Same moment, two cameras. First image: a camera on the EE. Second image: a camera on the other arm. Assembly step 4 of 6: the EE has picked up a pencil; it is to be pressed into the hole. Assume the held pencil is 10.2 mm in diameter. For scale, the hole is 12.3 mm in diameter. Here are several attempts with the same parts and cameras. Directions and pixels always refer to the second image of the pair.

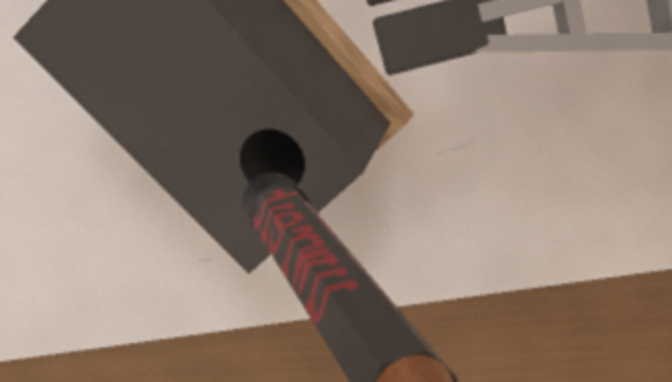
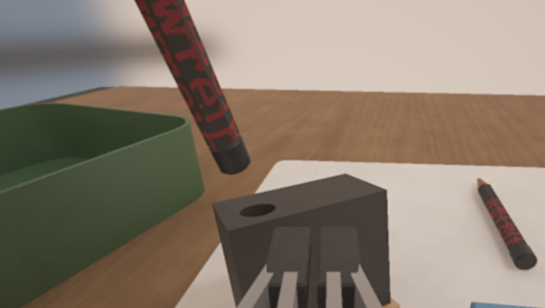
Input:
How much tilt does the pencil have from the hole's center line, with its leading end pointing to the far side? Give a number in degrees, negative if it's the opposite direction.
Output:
+19.6
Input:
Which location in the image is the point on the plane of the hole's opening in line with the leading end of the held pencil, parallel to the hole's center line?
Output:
(245, 213)
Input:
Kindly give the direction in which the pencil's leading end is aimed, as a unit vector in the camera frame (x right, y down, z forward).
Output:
[0.18, 0.71, 0.68]

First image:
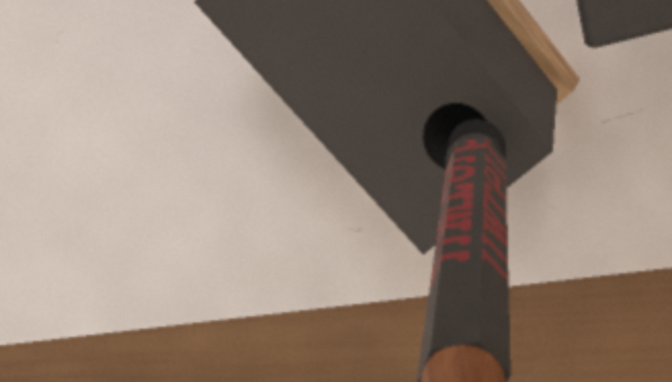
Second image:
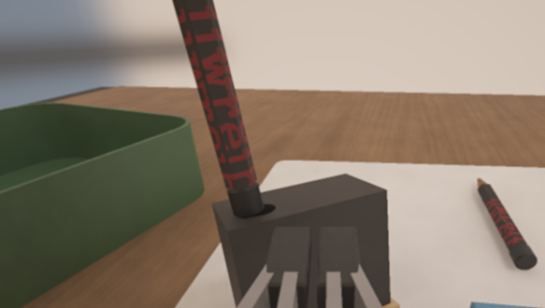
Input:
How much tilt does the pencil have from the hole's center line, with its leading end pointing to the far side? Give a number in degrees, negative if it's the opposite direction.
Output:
+2.5
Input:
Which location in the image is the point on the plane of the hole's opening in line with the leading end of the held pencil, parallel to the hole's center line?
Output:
(249, 213)
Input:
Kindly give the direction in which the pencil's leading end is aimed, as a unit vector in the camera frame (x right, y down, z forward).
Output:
[0.14, 0.90, 0.42]
